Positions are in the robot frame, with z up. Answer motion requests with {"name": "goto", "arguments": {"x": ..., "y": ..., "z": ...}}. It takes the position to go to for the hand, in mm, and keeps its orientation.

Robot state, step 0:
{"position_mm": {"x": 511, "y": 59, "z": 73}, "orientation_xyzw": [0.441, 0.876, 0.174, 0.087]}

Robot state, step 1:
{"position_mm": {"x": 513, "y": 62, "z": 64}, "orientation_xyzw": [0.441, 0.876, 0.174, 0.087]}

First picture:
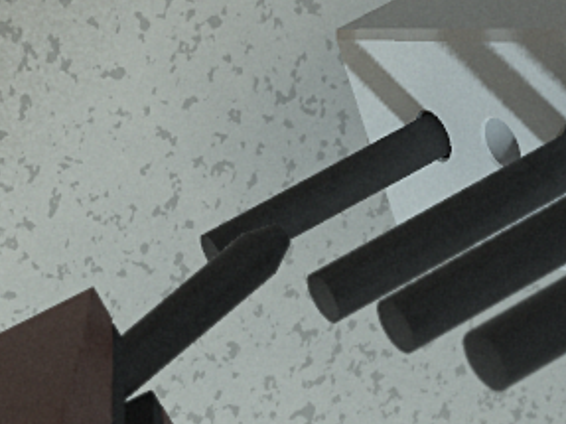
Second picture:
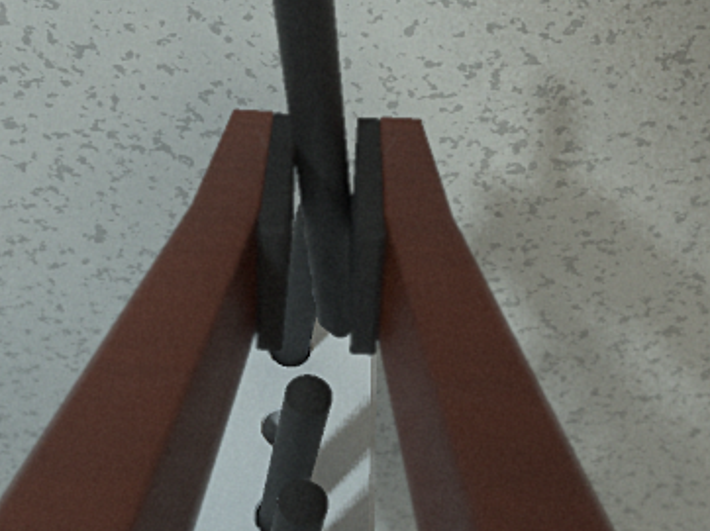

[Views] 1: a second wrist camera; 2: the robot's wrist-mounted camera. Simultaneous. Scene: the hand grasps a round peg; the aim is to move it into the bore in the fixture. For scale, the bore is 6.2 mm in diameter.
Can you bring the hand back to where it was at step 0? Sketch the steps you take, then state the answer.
Now at {"x": 513, "y": 62, "z": 64}
Move by {"x": -2, "y": -3, "z": 9}
x: 513 - 2 = 511
y: 62 - 3 = 59
z: 64 + 9 = 73
Final answer: {"name": "goto", "arguments": {"x": 511, "y": 59, "z": 73}}
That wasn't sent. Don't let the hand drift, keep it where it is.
{"name": "goto", "arguments": {"x": 513, "y": 62, "z": 64}}
